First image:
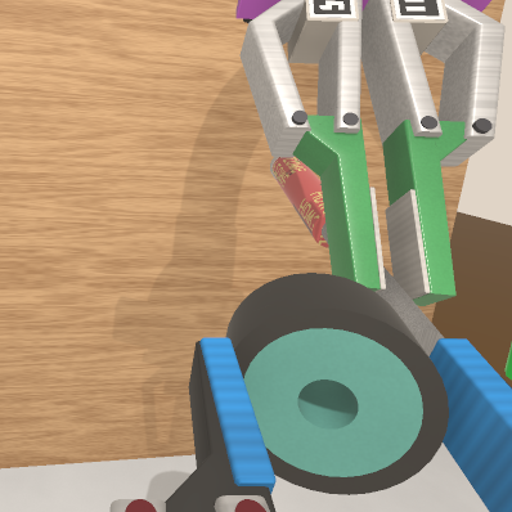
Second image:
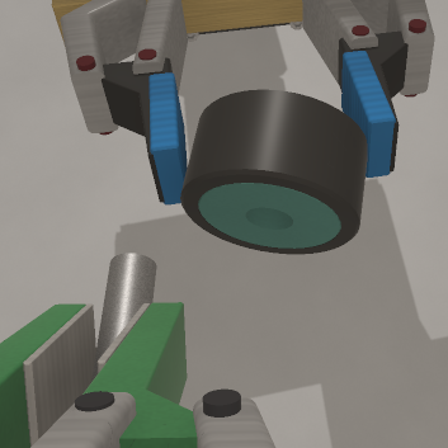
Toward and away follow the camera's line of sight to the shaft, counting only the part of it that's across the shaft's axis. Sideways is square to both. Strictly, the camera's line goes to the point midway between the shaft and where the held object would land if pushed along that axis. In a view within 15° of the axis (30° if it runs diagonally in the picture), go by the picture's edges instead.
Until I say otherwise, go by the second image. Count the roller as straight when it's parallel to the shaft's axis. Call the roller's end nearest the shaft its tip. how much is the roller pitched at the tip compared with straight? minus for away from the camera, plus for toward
-11°
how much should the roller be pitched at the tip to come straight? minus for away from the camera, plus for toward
+11°
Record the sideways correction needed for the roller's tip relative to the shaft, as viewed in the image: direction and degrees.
Right, 8°
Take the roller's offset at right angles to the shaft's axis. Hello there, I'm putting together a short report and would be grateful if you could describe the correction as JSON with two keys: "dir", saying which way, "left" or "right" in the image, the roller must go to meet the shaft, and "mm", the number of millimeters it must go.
{"dir": "left", "mm": 29.0}
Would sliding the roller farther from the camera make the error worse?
No
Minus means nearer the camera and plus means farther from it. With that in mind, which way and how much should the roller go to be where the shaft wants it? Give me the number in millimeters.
+7.1 mm
